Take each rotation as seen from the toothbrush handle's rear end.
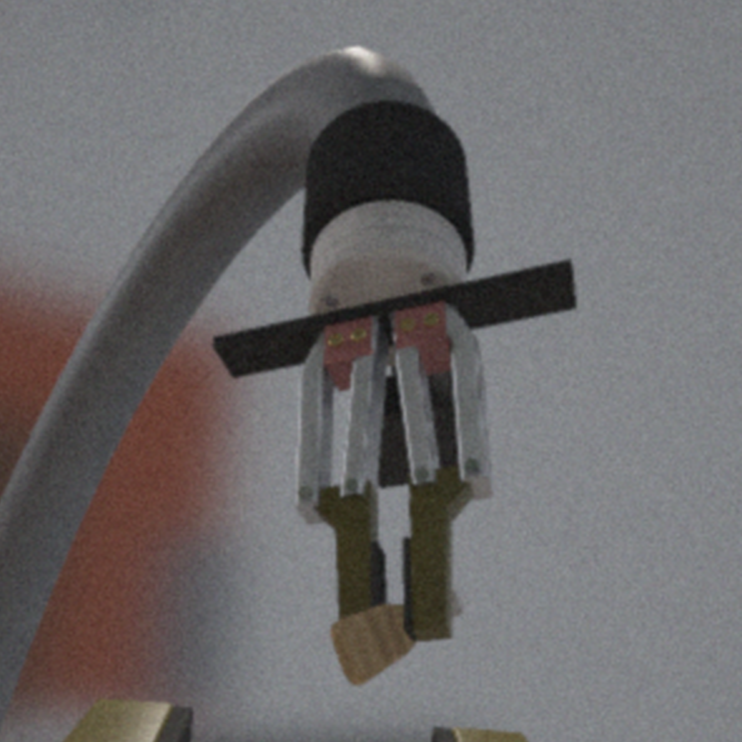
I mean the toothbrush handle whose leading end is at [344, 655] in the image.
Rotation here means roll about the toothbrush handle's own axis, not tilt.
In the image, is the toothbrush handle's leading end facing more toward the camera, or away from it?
Toward
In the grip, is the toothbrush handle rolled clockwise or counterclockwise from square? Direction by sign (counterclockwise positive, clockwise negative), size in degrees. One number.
-13.3
